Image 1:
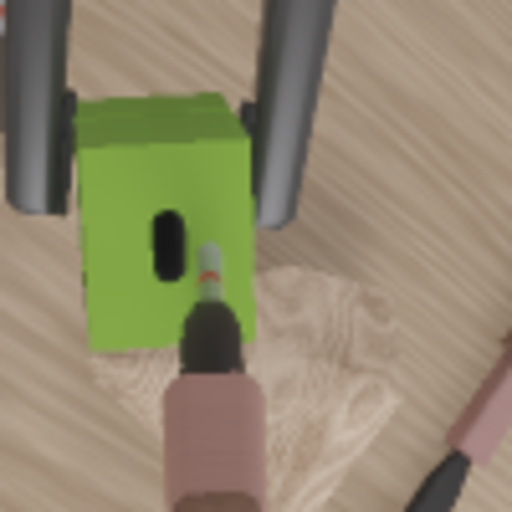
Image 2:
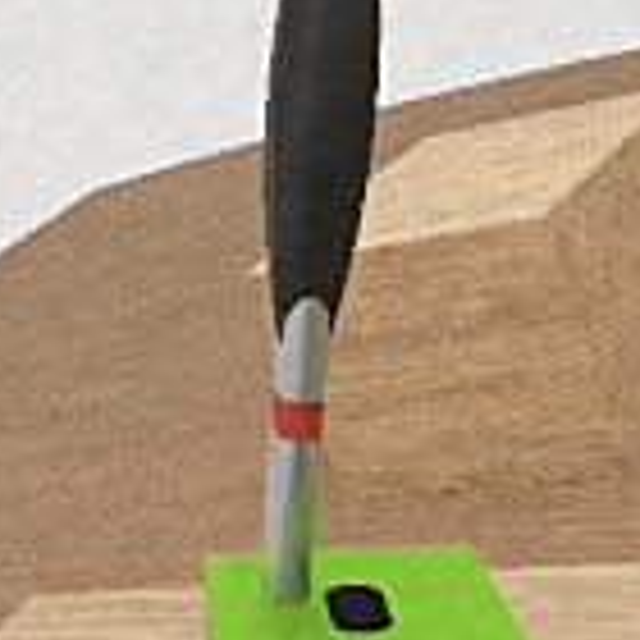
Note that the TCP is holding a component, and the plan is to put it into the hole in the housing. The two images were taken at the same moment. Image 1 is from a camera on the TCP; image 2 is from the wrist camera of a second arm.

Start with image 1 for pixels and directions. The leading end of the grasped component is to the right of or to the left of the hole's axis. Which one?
right
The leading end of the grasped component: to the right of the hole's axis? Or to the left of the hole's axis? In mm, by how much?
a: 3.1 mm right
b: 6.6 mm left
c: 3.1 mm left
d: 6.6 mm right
a
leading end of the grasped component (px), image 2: (284, 587)
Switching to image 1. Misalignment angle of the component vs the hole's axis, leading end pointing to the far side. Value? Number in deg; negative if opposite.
-1
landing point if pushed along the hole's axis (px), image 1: (209, 273)
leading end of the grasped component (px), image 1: (209, 274)
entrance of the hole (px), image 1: (169, 246)
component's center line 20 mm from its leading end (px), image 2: (308, 257)
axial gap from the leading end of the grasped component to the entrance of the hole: 0.4 mm
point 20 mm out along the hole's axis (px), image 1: (185, 300)
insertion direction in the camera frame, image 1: [-0.09, -0.47, 0.88]
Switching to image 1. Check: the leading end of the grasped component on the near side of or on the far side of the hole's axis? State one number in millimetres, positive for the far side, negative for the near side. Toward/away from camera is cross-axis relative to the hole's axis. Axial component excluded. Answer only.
+4.1
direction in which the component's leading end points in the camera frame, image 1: [-0.01, -0.51, 0.86]
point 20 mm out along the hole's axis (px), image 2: (357, 271)
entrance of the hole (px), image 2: (357, 608)
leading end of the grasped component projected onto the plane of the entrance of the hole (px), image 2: (284, 592)
